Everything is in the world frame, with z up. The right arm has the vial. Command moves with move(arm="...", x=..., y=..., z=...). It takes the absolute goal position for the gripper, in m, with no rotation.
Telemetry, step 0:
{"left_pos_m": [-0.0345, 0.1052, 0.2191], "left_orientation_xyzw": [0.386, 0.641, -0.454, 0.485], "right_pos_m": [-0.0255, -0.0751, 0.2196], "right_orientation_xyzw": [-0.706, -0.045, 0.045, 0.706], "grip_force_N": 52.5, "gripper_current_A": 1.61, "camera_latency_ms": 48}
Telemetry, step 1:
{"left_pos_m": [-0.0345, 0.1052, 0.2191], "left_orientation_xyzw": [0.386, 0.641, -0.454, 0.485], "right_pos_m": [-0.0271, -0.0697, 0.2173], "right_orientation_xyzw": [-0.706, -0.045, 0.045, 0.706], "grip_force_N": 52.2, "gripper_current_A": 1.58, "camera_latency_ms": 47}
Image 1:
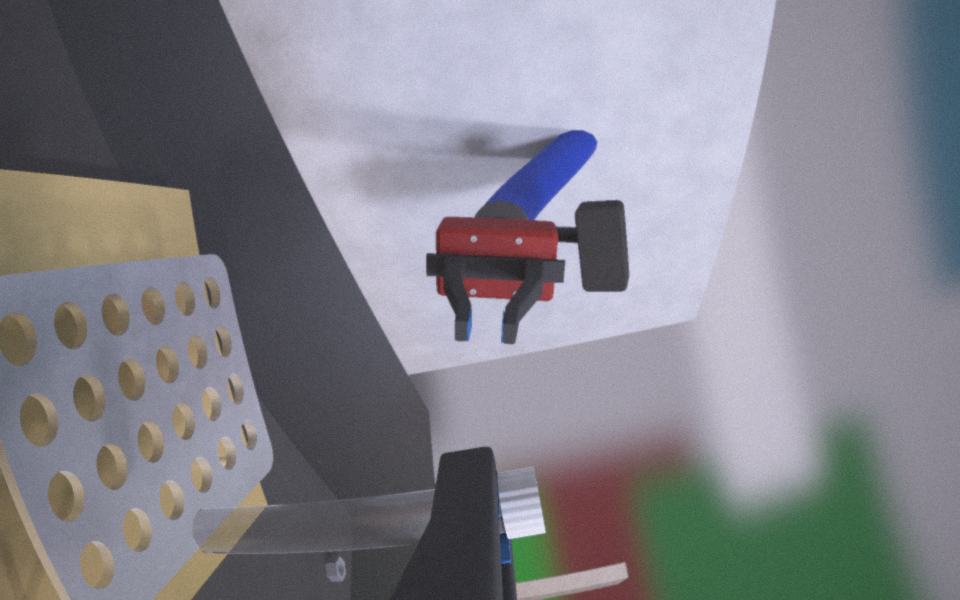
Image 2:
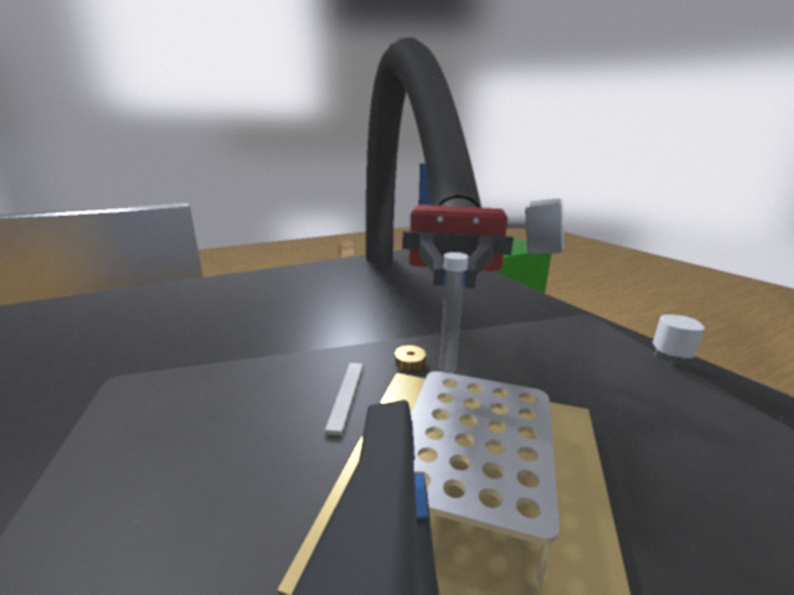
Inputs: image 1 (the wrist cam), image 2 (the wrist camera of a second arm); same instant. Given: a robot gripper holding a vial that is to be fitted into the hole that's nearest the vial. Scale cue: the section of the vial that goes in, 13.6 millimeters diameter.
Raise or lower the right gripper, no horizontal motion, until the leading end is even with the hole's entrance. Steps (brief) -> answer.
Now at [-0.0271, -0.0697, 0.2173]
Move by [0.0000, 0.0000, -0.0280]
x: -0.0271 + 0.0000 = -0.0271
y: -0.0697 + 0.0000 = -0.0697
z: 0.2173 - 0.0280 = 0.1893
Final answer: move(arm="right", x=-0.0271, y=-0.0697, z=0.1893)
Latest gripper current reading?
1.58 A
